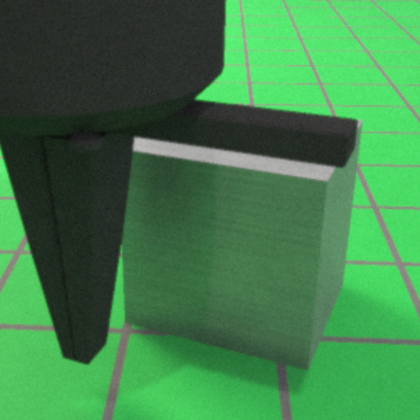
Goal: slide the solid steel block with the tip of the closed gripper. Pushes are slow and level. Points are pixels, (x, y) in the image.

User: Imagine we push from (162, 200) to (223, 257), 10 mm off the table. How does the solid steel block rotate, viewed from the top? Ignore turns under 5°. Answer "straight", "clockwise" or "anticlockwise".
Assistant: straight
